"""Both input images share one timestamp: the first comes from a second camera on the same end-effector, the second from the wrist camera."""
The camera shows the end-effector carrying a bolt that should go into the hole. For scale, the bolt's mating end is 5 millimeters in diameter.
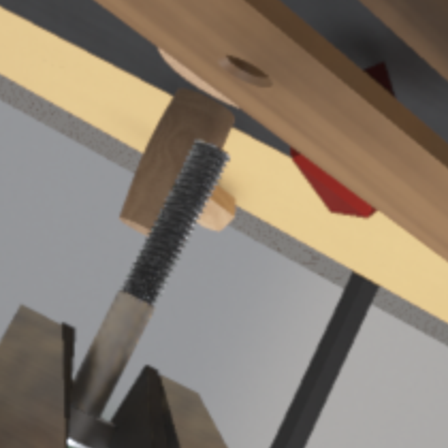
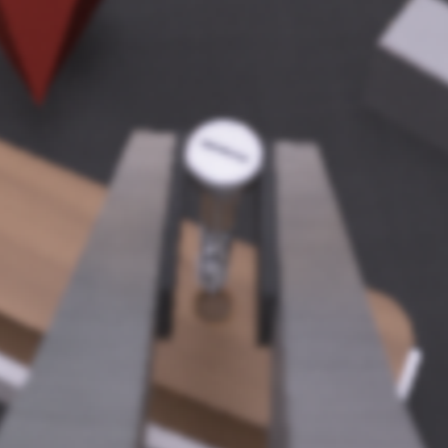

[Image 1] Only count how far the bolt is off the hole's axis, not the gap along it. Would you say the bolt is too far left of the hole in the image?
No
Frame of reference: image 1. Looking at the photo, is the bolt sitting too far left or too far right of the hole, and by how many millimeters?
Too far right, 1 mm
